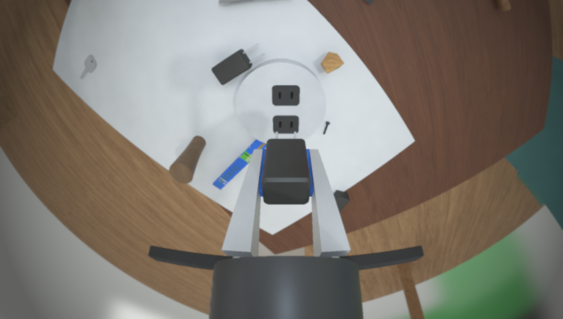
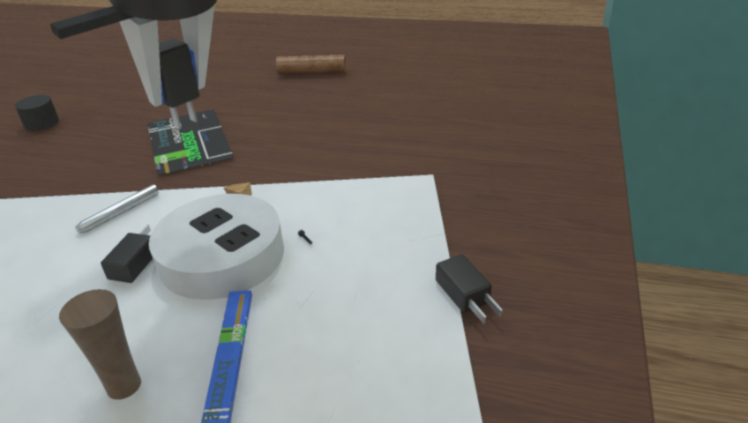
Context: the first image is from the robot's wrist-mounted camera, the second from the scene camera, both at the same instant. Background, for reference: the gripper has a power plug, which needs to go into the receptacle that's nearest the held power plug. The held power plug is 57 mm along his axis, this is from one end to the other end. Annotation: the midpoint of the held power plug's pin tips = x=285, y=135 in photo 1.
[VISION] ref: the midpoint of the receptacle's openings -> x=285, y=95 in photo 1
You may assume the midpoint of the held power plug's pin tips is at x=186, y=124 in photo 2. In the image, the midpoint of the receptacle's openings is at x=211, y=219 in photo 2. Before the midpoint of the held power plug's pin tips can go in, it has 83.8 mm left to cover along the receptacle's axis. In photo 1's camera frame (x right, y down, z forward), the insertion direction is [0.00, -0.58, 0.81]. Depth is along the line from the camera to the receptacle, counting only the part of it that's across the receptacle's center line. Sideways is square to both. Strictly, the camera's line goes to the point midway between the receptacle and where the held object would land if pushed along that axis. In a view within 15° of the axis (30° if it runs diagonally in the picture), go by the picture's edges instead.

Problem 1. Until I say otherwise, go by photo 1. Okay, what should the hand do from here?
It's lined up and straight, so slide it straight in.
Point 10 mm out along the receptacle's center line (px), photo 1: x=285, y=99
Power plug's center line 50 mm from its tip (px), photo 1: x=286, y=184
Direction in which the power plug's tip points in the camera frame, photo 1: [0.00, -0.58, 0.81]
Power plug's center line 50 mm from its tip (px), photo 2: x=168, y=55
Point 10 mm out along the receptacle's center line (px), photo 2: x=208, y=209
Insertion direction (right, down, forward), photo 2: [0.05, 0.80, 0.59]
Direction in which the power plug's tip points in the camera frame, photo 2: [0.05, 0.81, 0.59]
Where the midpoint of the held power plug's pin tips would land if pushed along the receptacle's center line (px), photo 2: x=211, y=219
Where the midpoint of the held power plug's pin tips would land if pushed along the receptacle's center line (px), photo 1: x=285, y=95
